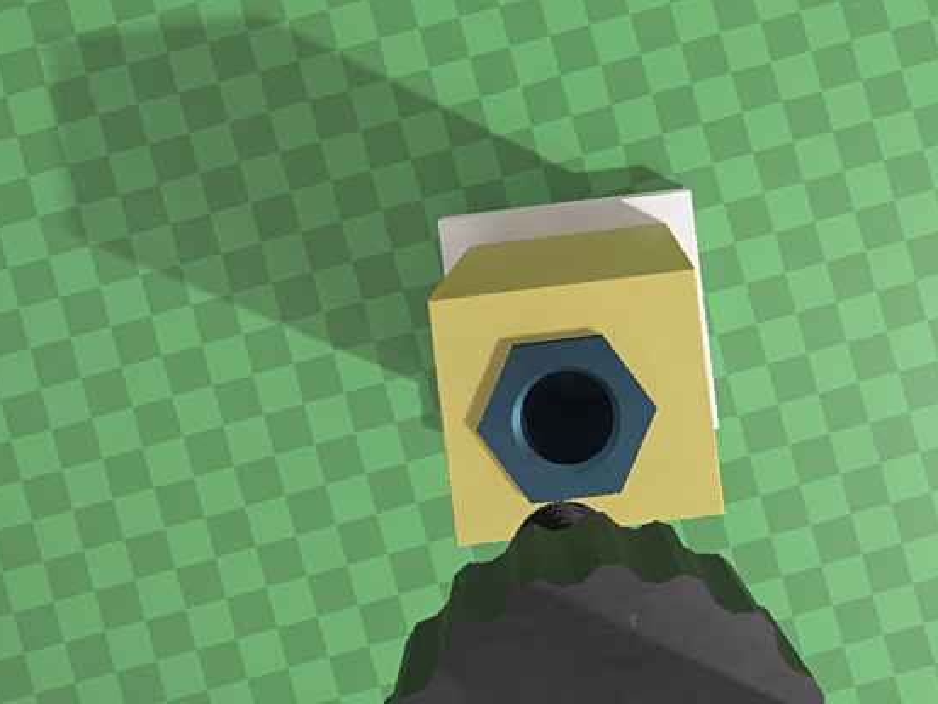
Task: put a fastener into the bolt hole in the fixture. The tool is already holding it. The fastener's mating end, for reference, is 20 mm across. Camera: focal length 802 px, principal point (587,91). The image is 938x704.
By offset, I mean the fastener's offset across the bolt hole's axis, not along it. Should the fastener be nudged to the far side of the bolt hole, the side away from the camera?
No
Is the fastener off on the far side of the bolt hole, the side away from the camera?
Yes
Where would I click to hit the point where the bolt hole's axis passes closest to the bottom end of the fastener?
(561,513)
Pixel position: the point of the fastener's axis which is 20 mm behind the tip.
(572,612)
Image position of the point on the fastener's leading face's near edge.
(565,502)
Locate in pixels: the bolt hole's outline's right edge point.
(614,422)
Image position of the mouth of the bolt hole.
(566,420)
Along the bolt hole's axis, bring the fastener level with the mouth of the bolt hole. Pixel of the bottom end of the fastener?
(568,455)
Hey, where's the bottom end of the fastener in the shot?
(563,558)
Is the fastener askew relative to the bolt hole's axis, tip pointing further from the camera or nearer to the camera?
further
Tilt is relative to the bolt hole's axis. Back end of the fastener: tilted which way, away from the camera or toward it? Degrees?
Toward the camera, 10°
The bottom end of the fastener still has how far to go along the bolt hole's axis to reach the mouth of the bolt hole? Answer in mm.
40.5 mm
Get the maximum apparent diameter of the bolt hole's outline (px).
96
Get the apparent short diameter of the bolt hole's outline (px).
95
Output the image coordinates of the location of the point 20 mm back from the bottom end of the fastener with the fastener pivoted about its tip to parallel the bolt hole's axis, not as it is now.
(559,635)
